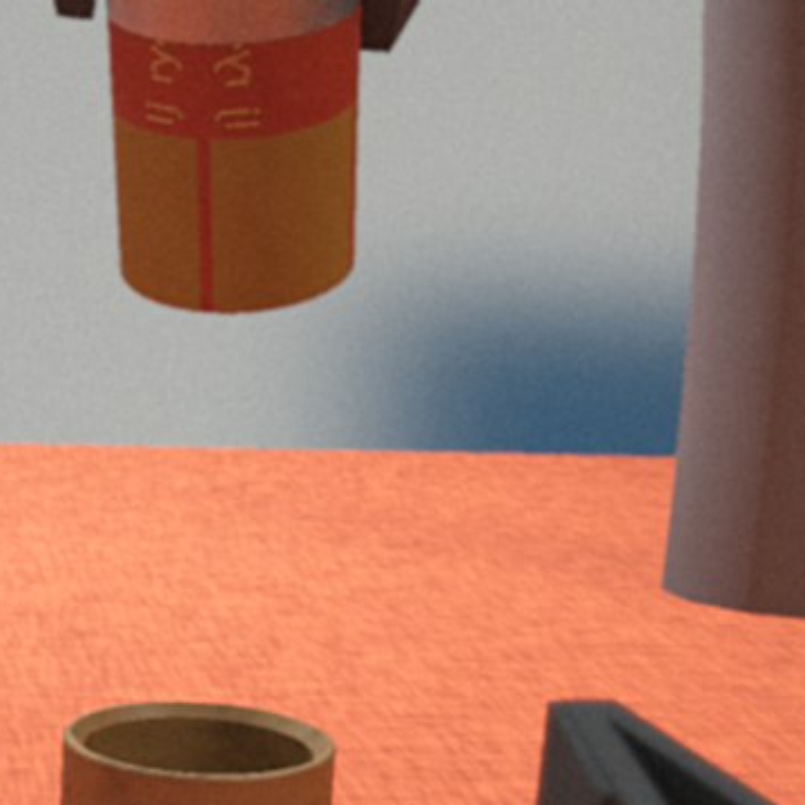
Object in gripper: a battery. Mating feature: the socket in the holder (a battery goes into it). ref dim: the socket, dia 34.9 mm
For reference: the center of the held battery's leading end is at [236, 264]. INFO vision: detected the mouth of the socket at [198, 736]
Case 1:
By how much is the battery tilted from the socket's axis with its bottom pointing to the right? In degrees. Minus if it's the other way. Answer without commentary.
4
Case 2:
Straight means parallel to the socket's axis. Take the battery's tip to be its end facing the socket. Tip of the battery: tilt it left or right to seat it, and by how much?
Left by 4°
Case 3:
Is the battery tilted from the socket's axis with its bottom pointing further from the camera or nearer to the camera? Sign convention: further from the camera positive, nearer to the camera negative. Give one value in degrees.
21
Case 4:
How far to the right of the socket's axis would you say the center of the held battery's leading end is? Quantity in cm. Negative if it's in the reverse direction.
0.13
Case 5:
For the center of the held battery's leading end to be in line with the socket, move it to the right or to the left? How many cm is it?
left, 0.13 cm
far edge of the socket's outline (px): [201, 705]
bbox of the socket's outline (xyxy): [83, 705, 314, 770]
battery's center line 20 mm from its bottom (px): [234, 124]
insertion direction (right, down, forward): [-0.03, 0.95, 0.31]
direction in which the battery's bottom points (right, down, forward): [0.07, 0.78, 0.62]
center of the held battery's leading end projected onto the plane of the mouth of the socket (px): [207, 735]
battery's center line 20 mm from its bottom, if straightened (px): [245, 114]
